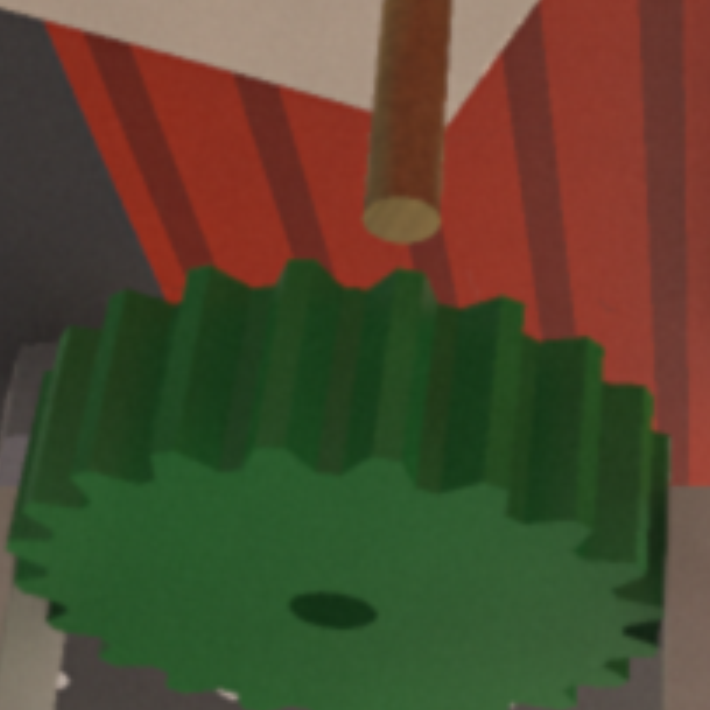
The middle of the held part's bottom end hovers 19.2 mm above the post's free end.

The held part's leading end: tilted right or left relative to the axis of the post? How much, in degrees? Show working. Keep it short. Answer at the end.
Leading end at [354, 442]
10 mm back along its center line: [337, 569]
If it were straight, that would be at [347, 570]
The difference has a component of 9.4 px left
At about 14.47 px/mm, that's 9.4 / 14.47 = 0.6 mm
Its tail end leans asin(0.6 / 10) = 3° that way, so its leading end points right
=> 3° right
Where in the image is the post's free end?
[401, 220]
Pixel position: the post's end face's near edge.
[403, 197]
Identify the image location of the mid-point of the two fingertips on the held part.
[351, 523]
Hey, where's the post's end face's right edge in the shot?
[439, 223]
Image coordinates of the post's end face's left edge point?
[362, 218]
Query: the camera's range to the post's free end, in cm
13.9 cm
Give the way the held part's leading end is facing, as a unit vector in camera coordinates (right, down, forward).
[0.02, -0.89, 0.45]
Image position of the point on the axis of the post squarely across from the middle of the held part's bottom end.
[388, 440]
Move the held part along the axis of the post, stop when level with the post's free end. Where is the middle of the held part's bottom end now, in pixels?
[369, 222]
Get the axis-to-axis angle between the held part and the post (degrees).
4
